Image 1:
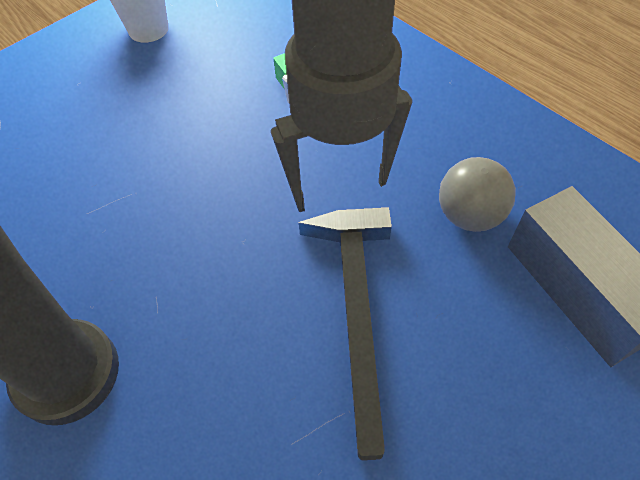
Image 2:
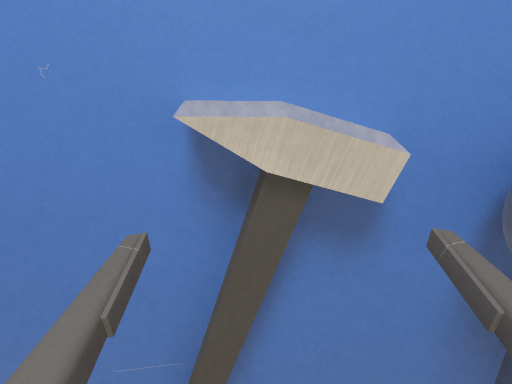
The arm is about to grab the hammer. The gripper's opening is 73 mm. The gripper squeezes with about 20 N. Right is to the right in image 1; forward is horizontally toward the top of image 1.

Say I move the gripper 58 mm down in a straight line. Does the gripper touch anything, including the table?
Yes
